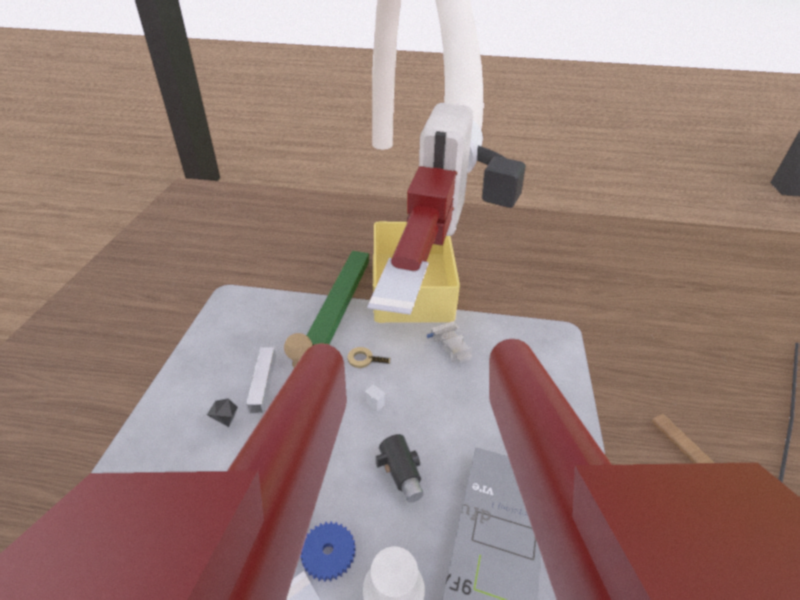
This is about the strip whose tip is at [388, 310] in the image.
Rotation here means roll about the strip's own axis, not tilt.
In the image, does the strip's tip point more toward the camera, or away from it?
Toward

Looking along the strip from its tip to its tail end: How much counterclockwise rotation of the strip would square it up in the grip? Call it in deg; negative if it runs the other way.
-4

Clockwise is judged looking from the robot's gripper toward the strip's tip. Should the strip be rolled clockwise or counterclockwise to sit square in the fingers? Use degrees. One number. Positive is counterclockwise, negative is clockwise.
4
